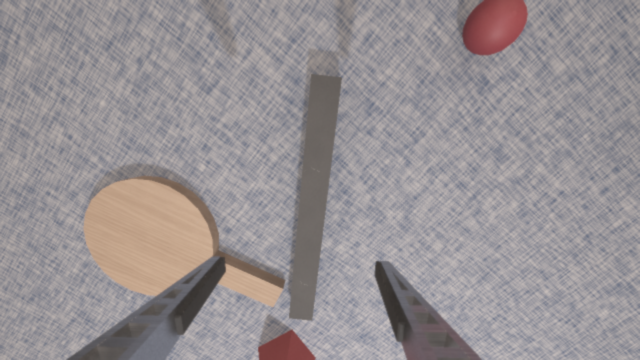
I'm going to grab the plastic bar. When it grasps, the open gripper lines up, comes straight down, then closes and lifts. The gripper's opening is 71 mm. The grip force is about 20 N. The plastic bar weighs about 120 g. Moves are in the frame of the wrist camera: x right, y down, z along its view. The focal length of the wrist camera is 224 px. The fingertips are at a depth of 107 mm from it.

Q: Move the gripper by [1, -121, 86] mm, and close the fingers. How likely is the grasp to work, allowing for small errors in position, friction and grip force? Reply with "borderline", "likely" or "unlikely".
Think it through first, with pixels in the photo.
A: Open fingertips: [268, 86] and [351, 87]
Their height above the table: 8 mm
Way in: clear.
The fingers overlap it by 15 mm from their tips.
Width at the pads: 23 mm
Once gripped, the pads press on it head-on.
Weight: about 120 g
Center of mass: [312, 209], 111 mm horizontally from the middle of where it's gripped
The pads can hold that.
Answer: likely
